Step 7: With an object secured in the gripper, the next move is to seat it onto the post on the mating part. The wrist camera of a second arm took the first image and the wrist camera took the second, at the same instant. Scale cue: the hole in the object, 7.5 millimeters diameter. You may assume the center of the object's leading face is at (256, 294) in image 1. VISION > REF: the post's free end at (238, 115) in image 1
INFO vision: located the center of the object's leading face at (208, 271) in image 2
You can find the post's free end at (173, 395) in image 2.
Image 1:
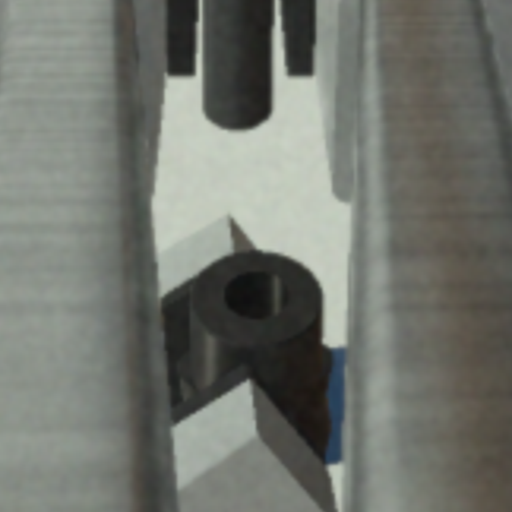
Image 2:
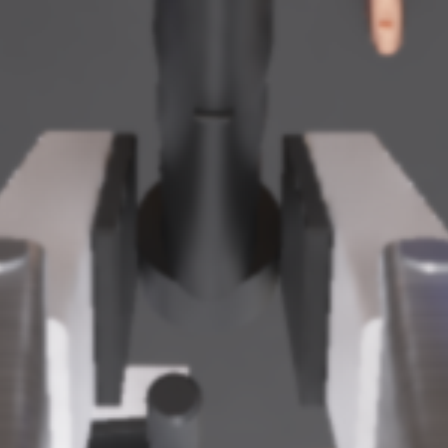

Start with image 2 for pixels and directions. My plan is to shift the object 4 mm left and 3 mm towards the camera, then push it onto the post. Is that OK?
Yes. It's already straight, so go ahead.
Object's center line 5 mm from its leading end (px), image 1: (256, 331)
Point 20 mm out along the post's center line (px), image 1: (237, 279)
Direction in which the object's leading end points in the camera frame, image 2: [-0.03, 0.65, 0.76]
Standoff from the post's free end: 26 mm
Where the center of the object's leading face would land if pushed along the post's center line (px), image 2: (206, 376)
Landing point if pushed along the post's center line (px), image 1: (258, 93)

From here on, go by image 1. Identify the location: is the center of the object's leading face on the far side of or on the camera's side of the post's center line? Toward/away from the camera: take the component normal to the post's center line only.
Far side
